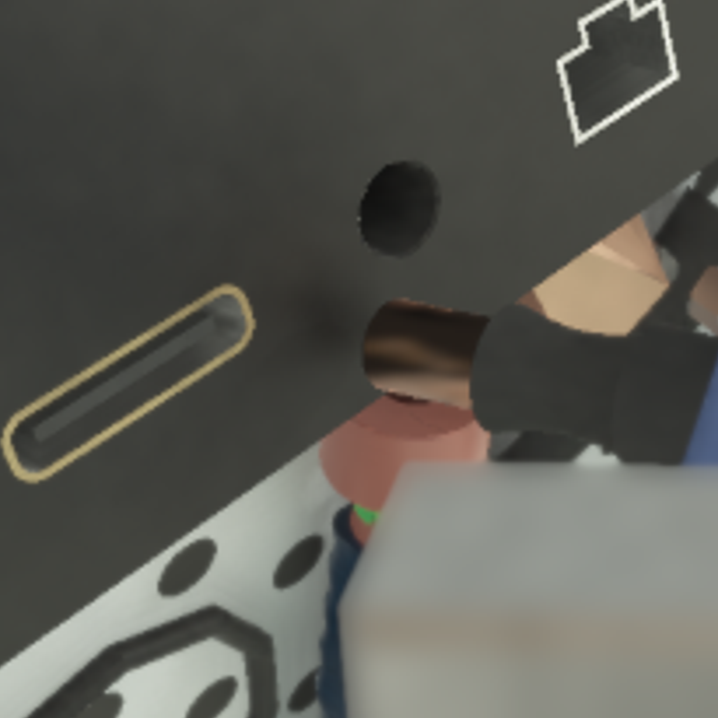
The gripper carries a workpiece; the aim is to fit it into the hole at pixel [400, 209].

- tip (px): (388, 343)
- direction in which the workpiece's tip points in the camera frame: [-0.92, -0.16, 0.36]
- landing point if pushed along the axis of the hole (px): (356, 330)
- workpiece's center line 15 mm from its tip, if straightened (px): (517, 397)
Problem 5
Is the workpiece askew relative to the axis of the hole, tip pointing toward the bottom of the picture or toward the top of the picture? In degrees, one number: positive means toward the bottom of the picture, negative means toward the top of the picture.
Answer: 9
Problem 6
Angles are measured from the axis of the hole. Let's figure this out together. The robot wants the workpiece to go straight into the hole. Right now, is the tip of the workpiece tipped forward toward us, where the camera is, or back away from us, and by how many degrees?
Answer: Forward toward us, 14 degrees.
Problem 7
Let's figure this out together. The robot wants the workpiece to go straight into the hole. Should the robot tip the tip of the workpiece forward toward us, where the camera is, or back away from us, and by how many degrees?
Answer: Back away from us, 14 degrees.
